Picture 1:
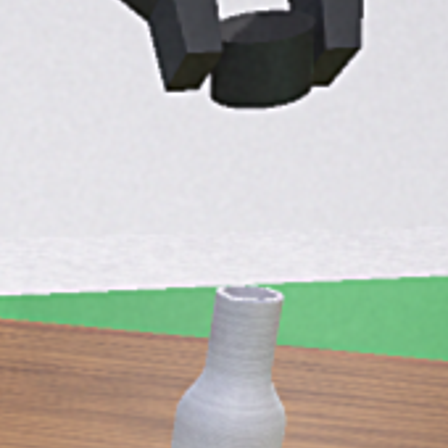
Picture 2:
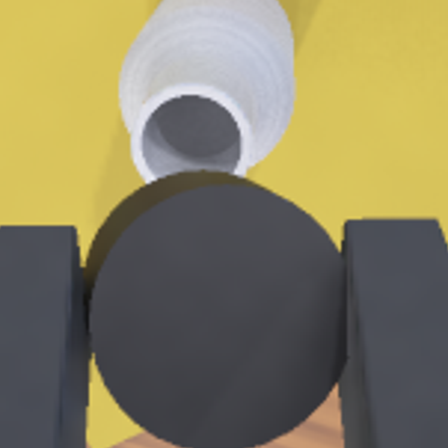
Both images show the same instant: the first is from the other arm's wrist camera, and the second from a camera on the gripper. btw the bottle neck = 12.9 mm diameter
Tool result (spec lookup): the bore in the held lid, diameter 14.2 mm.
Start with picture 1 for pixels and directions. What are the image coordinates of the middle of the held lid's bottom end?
[260, 92]
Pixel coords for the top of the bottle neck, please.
[250, 292]
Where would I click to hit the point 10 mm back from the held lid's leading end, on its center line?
[261, 33]
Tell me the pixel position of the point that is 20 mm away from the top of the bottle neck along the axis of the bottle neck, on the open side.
[266, 184]
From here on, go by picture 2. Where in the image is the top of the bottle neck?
[191, 144]
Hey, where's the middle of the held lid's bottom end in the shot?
[200, 288]
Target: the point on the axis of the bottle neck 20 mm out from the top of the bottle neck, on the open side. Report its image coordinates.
[174, 202]
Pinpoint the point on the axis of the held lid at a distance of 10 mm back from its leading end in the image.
[221, 315]
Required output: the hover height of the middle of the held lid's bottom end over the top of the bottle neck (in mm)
36 mm
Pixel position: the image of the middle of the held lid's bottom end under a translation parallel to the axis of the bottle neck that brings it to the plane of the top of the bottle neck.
[223, 161]
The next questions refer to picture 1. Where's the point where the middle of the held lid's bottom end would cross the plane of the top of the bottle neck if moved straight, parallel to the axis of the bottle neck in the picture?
[230, 290]
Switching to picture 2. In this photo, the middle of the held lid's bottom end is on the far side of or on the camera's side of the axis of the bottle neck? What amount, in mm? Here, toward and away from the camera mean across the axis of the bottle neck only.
far side, 1 mm
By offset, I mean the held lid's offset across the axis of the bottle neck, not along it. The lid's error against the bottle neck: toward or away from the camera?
Away
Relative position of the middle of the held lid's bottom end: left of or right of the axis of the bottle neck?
right
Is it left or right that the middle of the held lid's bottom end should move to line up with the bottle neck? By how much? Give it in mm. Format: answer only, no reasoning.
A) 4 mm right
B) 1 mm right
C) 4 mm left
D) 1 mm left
C
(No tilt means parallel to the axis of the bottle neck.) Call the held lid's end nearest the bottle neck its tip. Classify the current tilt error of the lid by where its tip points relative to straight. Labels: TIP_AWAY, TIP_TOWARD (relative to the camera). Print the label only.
TIP_AWAY
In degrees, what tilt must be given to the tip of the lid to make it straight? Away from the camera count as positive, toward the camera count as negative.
-13.3°
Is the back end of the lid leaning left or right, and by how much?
Right, 9.3°
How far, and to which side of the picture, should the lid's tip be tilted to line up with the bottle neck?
9.3° to the right
